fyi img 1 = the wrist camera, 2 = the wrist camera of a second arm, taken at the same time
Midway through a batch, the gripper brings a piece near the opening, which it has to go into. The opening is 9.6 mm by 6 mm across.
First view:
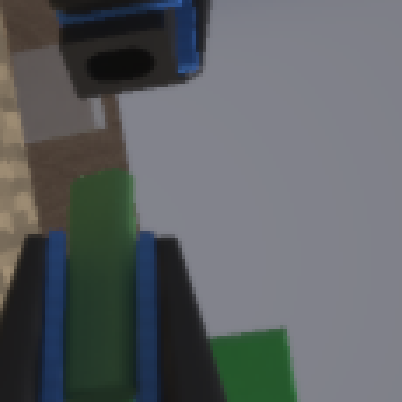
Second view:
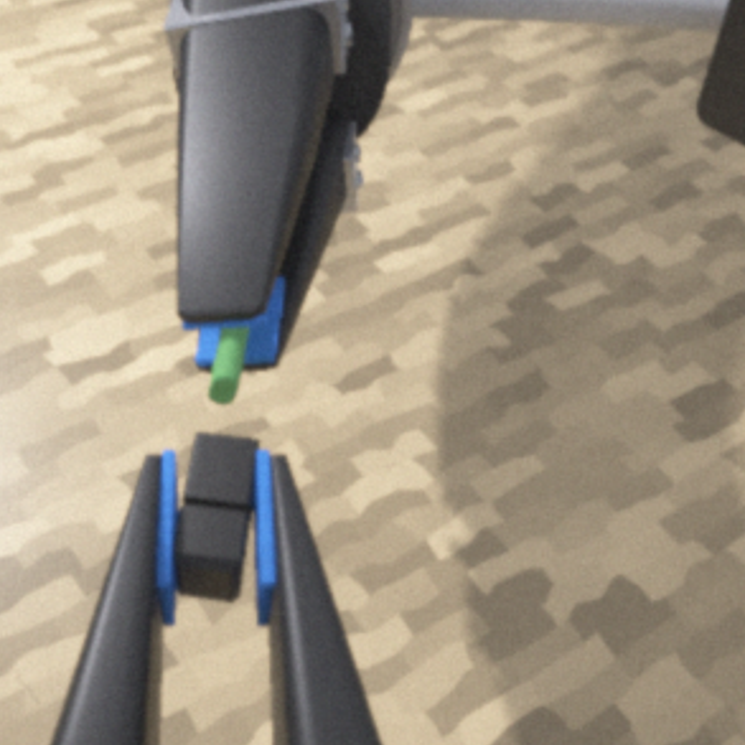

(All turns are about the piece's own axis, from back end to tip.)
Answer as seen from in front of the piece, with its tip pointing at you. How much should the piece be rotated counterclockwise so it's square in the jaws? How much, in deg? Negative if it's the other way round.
+27
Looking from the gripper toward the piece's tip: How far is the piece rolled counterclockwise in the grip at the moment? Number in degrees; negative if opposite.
+27
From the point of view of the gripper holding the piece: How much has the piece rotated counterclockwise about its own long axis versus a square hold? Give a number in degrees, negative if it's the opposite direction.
+27
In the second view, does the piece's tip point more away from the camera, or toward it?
toward
